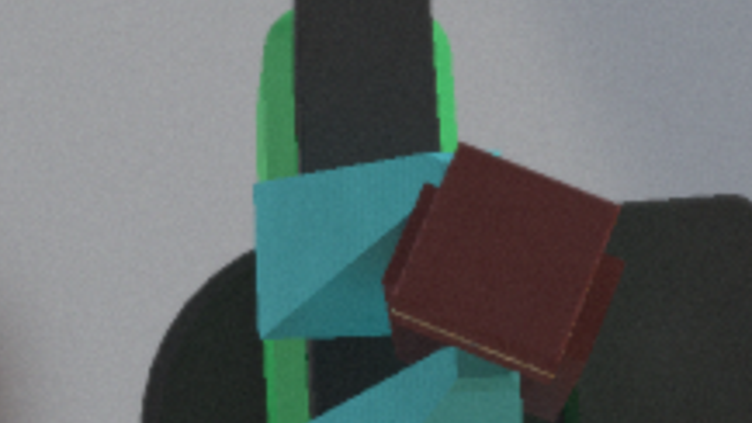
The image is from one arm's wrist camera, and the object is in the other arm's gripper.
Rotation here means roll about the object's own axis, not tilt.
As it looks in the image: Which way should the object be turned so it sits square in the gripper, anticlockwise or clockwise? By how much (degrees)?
Anticlockwise, 27 deg
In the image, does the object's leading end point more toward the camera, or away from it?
Toward
